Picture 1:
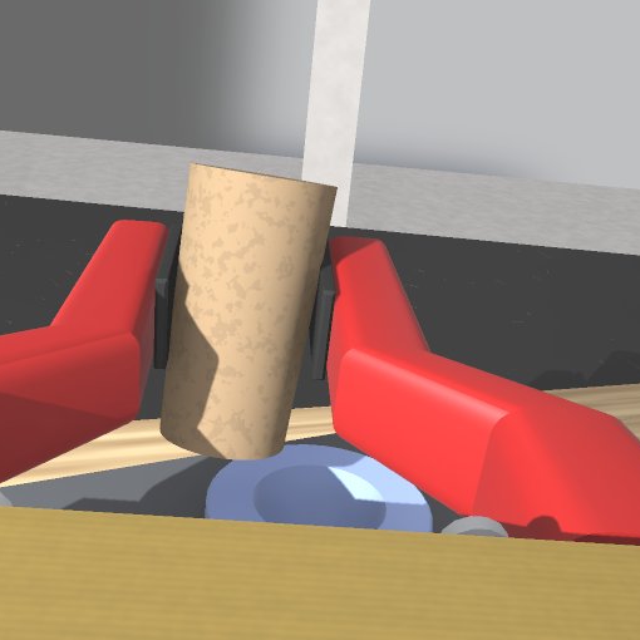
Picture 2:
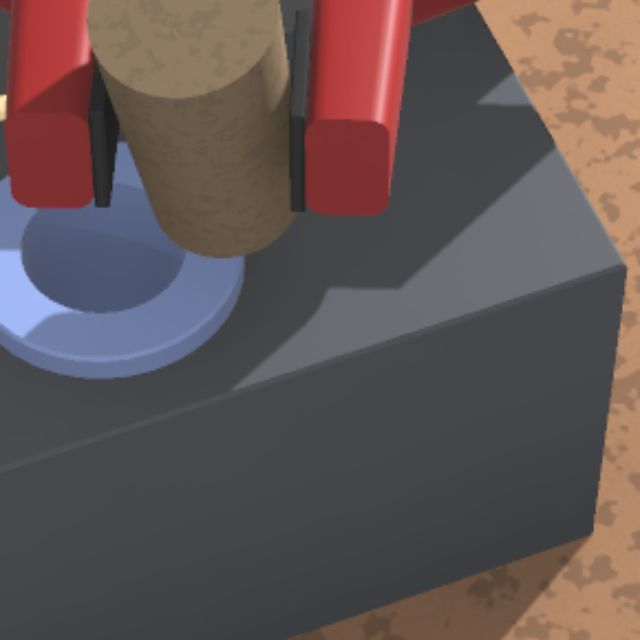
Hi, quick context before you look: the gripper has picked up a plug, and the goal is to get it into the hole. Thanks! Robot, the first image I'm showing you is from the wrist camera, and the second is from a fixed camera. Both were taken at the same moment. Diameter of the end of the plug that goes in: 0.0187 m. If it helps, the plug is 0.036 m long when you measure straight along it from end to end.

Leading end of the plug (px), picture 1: [222, 436]
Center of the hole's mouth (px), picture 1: [319, 501]
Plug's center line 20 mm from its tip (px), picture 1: [244, 294]
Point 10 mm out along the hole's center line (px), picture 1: [326, 438]
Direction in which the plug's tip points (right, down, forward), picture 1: [-0.16, 0.98, 0.12]
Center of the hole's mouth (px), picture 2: [103, 246]
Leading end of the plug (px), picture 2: [226, 190]
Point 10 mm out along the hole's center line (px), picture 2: [97, 190]
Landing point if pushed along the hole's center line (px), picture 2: [229, 245]
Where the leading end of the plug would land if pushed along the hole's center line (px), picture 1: [217, 497]
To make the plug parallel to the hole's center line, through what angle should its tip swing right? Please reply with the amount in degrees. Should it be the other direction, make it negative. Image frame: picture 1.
4.3
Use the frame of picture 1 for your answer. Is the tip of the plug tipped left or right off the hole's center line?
Left
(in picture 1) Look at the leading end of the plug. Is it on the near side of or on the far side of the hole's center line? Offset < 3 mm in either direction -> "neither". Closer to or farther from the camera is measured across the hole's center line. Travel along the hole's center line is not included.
neither
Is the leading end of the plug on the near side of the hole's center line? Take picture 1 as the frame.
Yes
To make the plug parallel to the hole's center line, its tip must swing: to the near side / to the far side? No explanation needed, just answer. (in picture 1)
Far side
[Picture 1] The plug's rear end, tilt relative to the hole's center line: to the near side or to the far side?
Far side
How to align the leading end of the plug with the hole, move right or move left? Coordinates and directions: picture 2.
Left
